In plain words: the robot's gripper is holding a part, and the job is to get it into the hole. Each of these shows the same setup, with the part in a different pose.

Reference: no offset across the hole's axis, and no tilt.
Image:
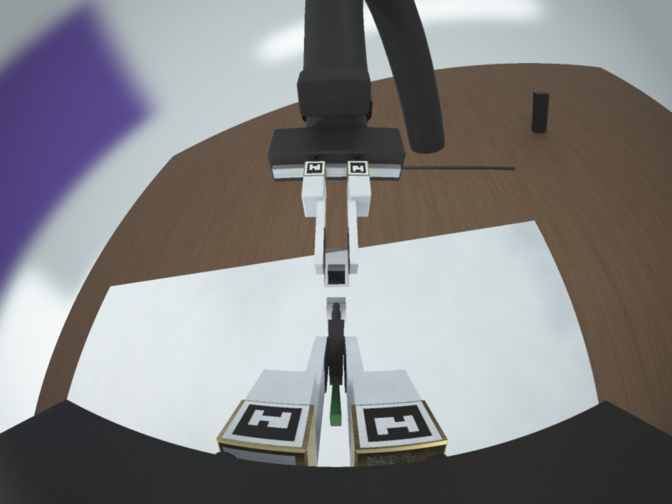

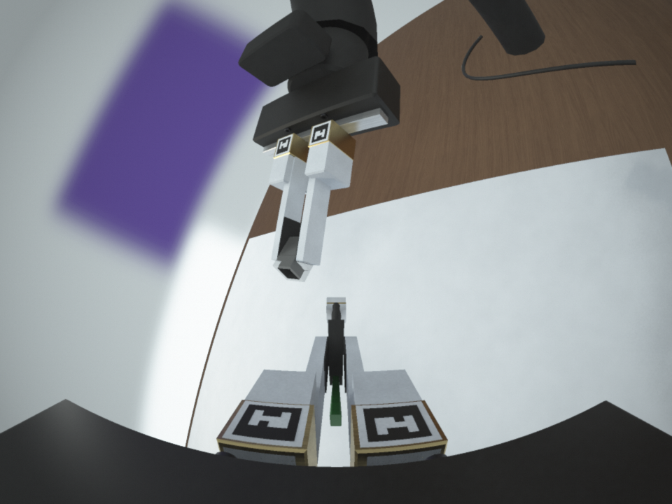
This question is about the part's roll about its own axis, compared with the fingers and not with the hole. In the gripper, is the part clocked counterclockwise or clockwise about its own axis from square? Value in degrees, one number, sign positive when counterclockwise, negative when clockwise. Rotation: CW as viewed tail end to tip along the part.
0

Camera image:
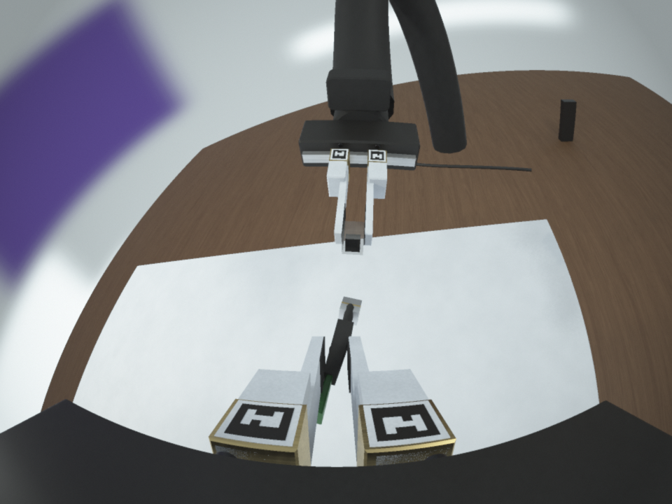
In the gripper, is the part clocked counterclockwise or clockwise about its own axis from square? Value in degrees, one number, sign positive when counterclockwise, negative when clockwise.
-5

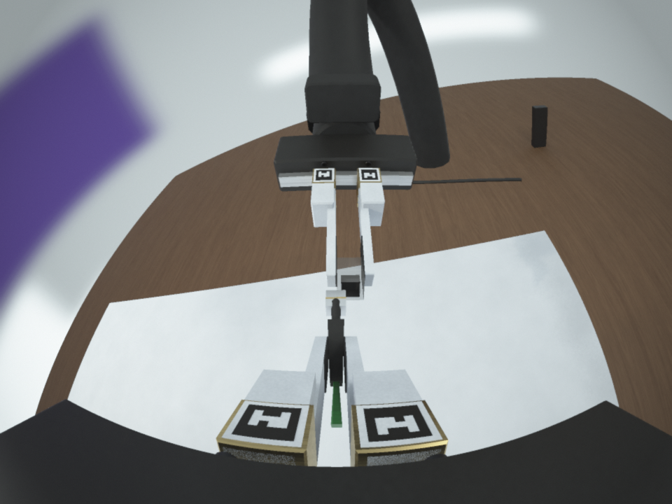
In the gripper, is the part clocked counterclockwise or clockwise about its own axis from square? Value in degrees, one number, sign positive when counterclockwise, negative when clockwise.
0
